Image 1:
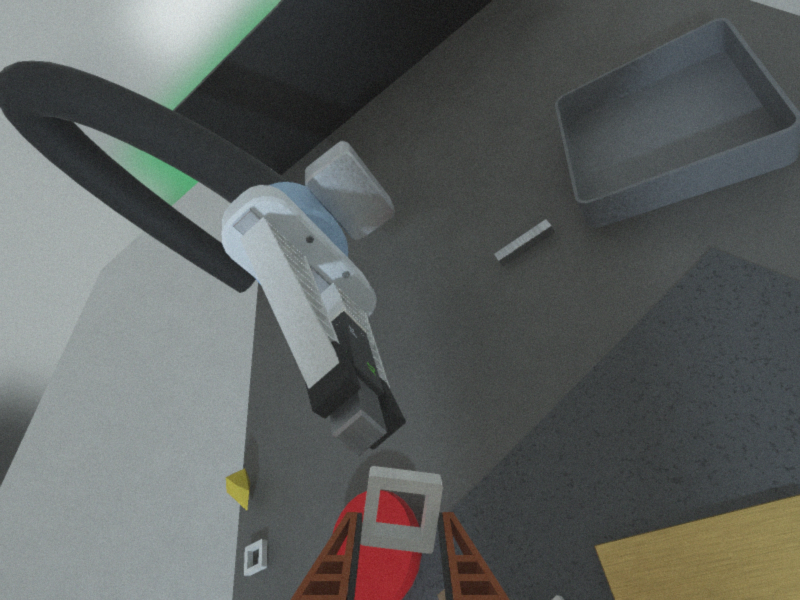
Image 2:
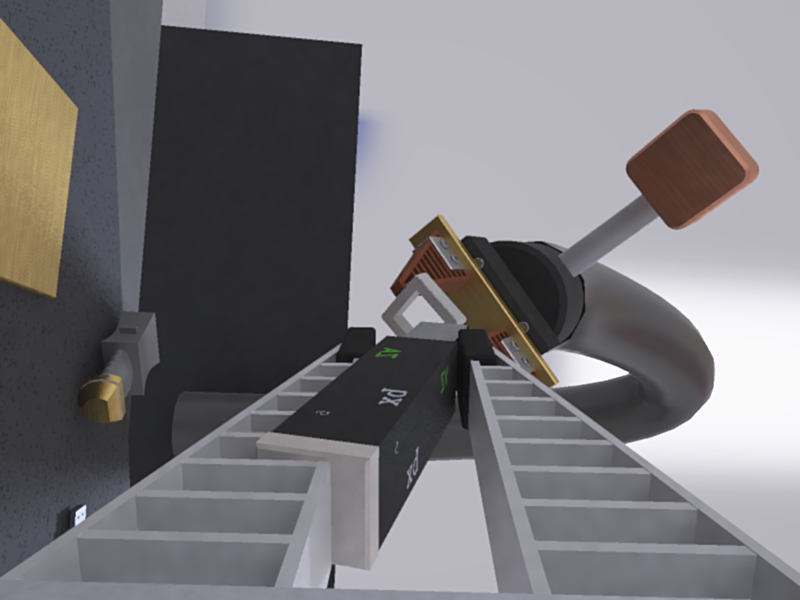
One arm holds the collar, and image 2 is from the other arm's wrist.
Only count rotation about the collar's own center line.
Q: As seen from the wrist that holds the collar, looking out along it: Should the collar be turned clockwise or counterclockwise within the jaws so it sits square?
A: Counterclockwise

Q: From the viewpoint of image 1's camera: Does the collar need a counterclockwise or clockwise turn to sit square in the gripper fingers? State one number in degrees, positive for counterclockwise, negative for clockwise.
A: 8

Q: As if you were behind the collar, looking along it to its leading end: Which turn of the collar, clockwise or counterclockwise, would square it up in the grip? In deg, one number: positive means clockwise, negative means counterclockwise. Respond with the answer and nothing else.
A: -8
